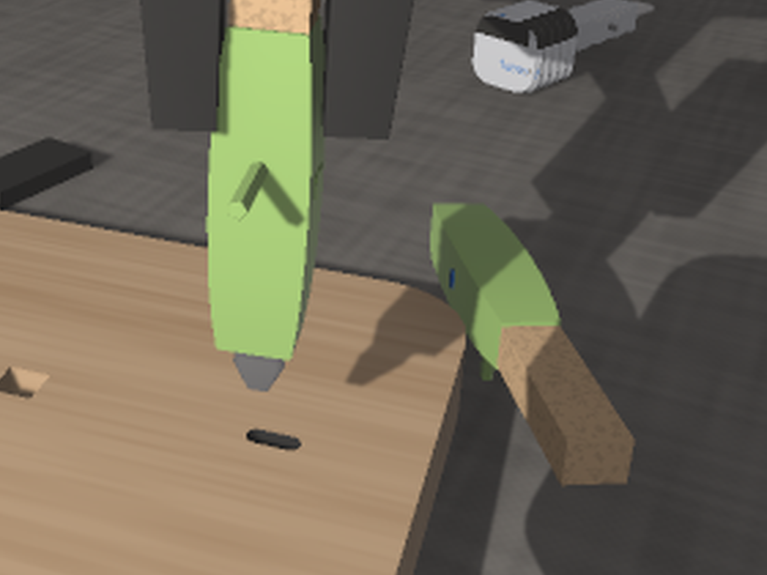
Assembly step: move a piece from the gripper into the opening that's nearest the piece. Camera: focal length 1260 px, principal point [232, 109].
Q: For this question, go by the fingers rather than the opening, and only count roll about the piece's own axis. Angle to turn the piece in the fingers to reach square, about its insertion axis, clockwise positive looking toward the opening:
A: -10.7°
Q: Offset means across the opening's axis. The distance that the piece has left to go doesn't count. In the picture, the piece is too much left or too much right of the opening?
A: Too much left
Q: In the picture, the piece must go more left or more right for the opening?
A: More right
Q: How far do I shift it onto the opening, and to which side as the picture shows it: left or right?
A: 1.9 mm to the right
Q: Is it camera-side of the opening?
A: Yes.
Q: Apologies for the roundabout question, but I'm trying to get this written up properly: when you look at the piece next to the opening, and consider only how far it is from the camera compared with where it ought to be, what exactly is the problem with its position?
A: It's too close to the camera
